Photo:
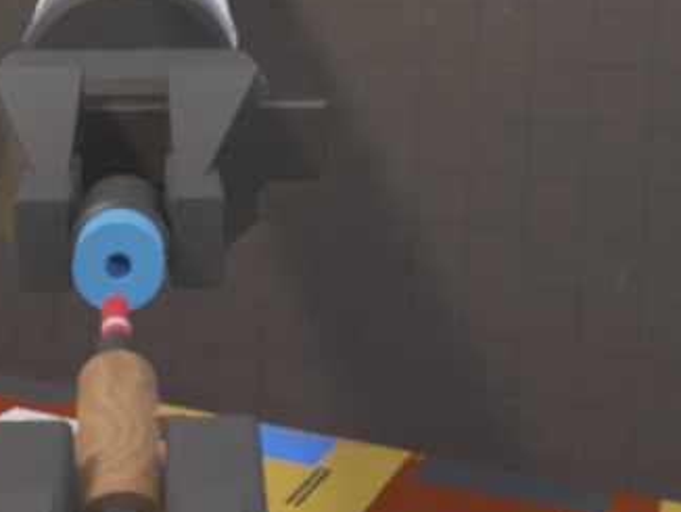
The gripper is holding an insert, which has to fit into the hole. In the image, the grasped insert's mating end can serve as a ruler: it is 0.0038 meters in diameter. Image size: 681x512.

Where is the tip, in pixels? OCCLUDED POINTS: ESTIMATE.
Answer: [115, 306]
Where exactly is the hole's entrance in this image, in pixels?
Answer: [118, 267]
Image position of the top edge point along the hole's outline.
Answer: [118, 253]
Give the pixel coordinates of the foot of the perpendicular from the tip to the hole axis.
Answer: [115, 298]
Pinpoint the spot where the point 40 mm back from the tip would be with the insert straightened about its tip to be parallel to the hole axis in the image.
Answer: [105, 411]
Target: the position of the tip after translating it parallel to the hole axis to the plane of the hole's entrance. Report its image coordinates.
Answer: [118, 273]
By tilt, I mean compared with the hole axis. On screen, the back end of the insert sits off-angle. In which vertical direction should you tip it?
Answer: Up
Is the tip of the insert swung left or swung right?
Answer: It's swung left.
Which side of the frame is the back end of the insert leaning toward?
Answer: Right
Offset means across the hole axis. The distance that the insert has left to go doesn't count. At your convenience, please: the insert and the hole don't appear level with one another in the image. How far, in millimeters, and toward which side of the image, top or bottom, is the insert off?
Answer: Toward the bottom, 1.0 mm
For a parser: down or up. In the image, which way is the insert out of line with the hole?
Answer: down
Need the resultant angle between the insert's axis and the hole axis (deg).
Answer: 13°
